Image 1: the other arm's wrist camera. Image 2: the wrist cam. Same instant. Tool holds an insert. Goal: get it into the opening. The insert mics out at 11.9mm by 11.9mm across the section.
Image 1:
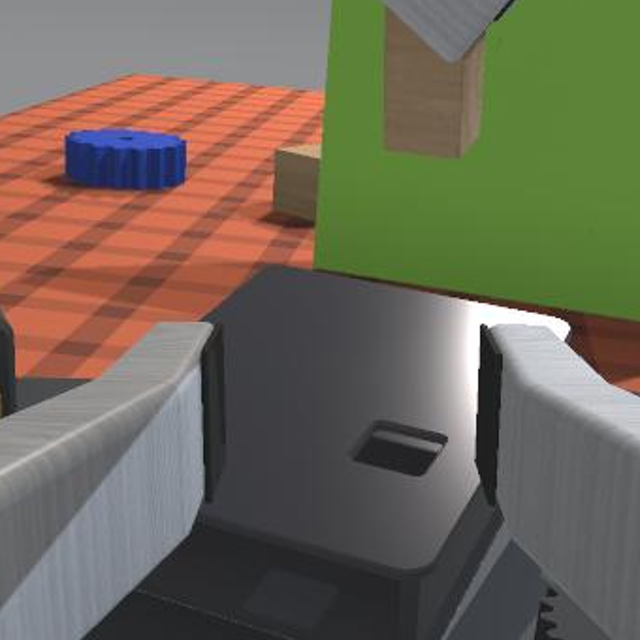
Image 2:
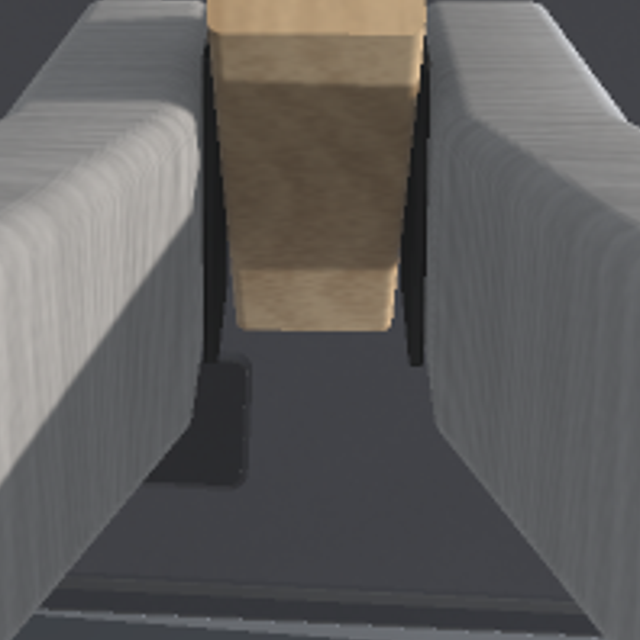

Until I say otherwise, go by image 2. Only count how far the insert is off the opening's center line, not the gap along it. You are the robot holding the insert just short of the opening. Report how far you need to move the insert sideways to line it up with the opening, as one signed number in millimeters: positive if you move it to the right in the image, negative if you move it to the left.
-10.6 mm

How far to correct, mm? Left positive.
10.6 mm

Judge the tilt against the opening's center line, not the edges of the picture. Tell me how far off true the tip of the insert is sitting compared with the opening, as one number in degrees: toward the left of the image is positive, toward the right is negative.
-2.9°
